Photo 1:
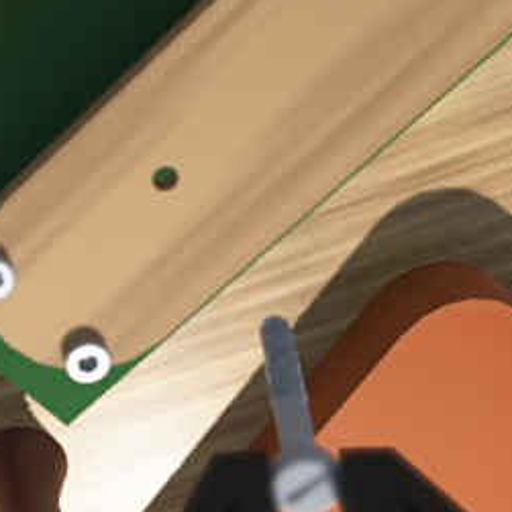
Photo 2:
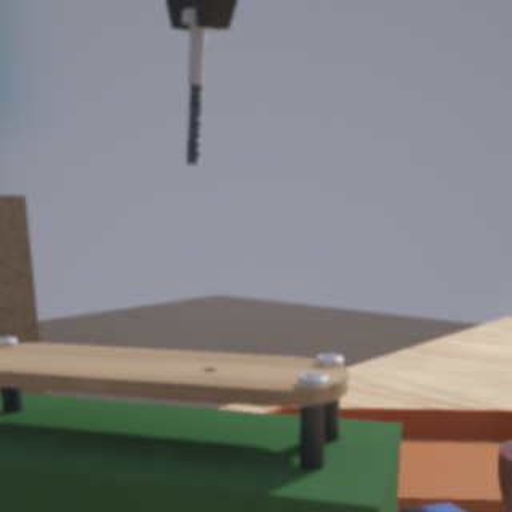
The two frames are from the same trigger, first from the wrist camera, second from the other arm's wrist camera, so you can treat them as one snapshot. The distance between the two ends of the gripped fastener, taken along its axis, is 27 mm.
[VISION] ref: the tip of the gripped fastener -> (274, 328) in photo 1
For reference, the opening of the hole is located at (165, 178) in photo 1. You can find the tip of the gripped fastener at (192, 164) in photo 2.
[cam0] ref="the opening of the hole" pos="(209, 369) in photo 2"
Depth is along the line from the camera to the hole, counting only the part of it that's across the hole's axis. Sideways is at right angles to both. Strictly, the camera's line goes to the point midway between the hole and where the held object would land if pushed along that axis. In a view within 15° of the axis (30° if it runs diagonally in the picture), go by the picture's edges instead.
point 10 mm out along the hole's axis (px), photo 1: (181, 210)
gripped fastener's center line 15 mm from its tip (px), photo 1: (291, 411)
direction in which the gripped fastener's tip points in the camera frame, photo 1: [0.00, -0.53, 0.85]
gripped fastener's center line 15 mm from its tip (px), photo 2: (195, 80)
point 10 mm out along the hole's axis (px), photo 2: (208, 323)
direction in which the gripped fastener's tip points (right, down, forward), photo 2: [-0.08, 0.91, 0.41]
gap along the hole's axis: 41.2 mm
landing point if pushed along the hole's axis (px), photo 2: (199, 367)
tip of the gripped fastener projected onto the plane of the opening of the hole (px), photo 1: (188, 170)
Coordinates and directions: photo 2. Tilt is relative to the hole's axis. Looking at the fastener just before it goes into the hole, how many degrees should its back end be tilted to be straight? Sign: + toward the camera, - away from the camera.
-8°
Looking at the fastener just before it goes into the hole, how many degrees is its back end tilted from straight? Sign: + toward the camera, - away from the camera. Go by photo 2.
+8°
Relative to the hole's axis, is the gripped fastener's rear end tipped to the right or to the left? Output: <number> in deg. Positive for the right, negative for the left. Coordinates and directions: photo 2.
4
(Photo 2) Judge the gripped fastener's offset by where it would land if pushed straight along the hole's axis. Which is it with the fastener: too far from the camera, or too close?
Too far from the camera, 2.1 mm.
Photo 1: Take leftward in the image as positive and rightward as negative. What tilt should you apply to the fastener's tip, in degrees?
8°
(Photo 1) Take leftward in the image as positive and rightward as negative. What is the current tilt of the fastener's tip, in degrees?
-8°
